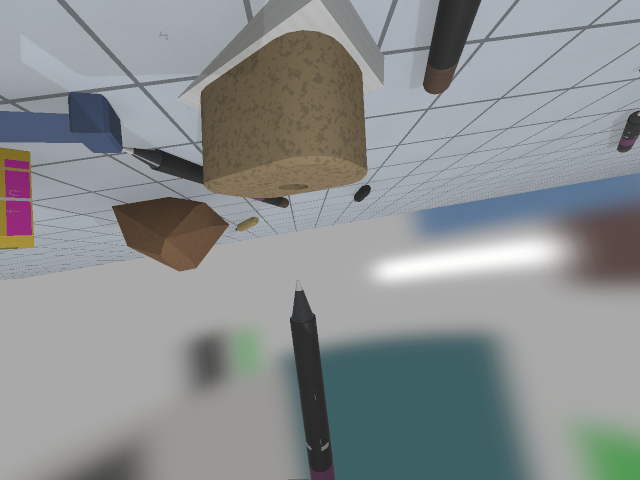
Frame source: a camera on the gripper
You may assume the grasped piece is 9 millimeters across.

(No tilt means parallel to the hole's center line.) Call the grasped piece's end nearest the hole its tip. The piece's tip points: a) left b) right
a
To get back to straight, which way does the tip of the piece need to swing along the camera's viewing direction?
Away from the camera
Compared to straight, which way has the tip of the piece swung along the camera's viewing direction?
Toward the camera
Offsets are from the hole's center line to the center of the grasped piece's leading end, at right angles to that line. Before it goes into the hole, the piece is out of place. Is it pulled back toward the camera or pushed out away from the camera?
Pushed out
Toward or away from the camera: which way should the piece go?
Toward the camera
